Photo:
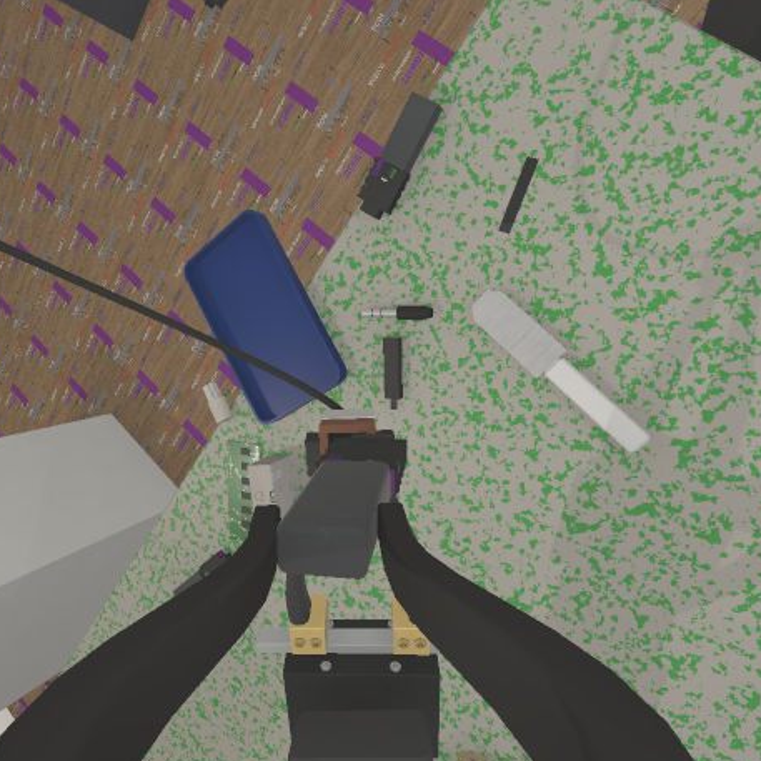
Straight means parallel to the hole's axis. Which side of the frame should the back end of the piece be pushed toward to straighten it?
Right
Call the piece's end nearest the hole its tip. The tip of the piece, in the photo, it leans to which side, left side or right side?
right
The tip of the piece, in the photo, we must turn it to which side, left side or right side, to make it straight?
left
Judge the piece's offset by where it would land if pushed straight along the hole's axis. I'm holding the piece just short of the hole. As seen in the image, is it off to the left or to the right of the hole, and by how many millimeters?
To the right, 9.8 mm
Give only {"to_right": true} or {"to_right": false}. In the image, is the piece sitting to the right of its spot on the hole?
{"to_right": true}
